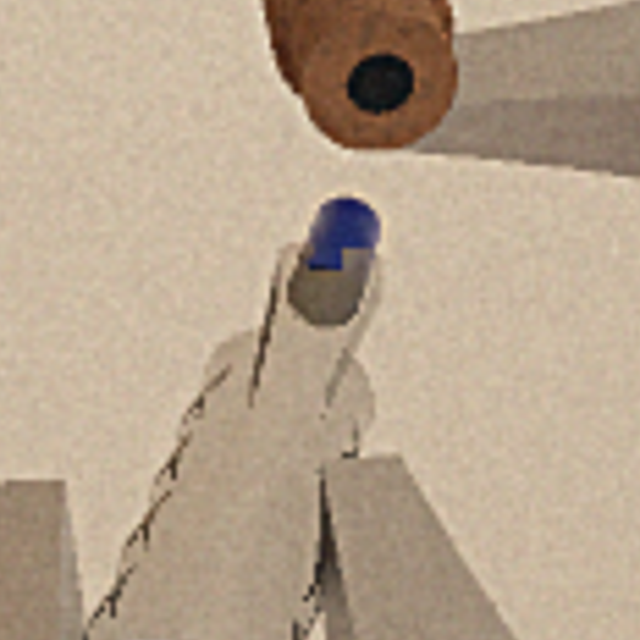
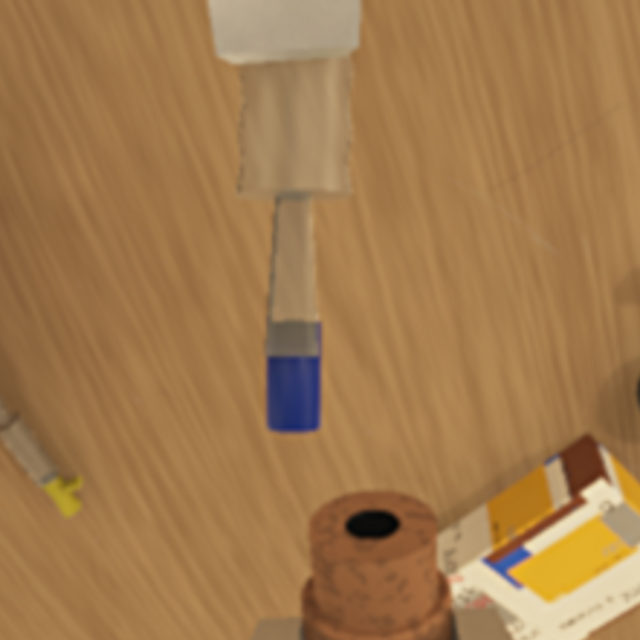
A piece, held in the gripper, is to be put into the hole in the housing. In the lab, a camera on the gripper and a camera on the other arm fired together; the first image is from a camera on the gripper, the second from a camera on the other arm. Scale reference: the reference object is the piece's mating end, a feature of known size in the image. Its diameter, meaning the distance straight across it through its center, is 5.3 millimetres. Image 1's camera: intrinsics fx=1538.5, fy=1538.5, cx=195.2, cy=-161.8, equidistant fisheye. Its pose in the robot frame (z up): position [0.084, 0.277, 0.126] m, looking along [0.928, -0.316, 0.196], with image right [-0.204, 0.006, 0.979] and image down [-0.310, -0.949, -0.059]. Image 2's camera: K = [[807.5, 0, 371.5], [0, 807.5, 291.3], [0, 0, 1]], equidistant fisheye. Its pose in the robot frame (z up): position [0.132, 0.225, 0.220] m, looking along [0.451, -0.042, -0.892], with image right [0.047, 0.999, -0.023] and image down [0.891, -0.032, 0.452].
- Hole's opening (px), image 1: [380, 84]
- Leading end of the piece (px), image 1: [348, 225]
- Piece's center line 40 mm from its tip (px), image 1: [220, 583]
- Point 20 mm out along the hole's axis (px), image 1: [426, 220]
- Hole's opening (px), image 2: [372, 524]
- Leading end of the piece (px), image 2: [293, 428]
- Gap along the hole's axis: 8.9 mm
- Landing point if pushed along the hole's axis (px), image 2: [301, 506]
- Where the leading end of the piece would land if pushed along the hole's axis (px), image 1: [332, 165]
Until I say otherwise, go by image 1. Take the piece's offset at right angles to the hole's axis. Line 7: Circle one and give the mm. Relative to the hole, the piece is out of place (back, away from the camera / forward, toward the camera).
Back, away from the camera, 6.0 mm
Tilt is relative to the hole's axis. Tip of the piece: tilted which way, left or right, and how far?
16° to the right
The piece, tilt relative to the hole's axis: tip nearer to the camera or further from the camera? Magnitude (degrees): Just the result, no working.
Further, 7°
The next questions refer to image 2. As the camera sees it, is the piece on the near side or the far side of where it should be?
the far side
